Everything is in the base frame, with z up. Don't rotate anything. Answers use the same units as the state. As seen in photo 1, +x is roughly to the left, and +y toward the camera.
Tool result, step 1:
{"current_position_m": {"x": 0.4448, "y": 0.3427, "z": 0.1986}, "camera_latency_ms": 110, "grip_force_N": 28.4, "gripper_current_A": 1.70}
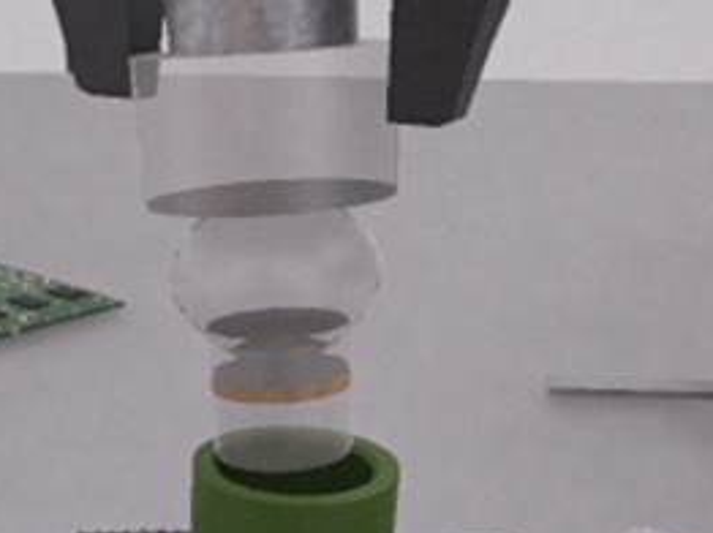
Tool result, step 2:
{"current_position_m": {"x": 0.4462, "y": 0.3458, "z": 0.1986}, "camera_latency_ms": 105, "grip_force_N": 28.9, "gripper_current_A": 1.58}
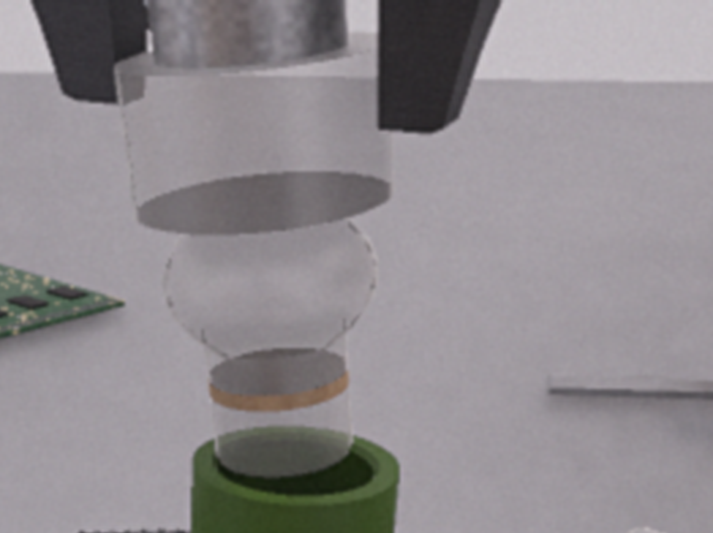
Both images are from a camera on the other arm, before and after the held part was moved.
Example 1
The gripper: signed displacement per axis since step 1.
{"x": 0.0014, "y": 0.0031, "z": 0.0000}
